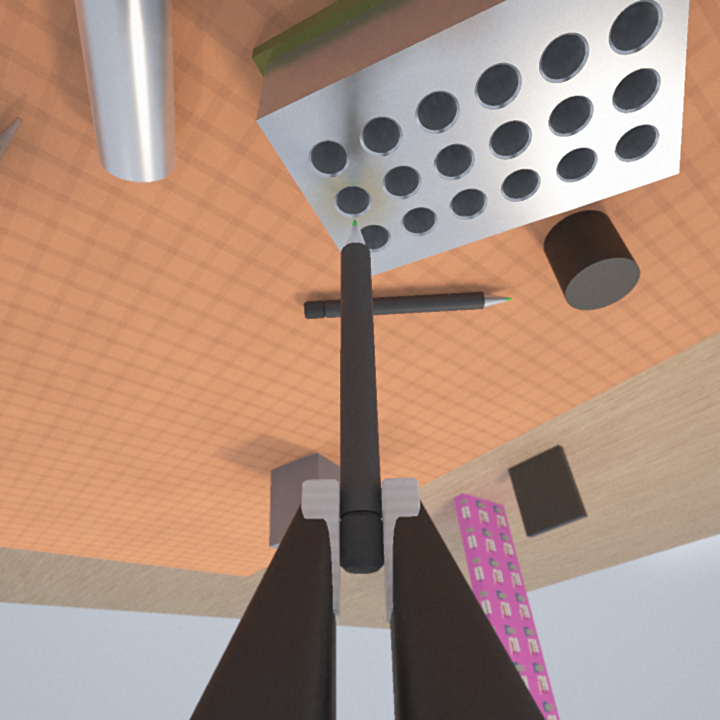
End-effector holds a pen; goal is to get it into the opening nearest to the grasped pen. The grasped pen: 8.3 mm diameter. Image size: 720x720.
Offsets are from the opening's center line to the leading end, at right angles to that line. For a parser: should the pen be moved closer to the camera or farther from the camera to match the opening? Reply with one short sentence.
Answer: It should be moved closer to the camera.
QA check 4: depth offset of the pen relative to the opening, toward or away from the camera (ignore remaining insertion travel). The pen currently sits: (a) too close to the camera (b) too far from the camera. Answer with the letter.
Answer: b
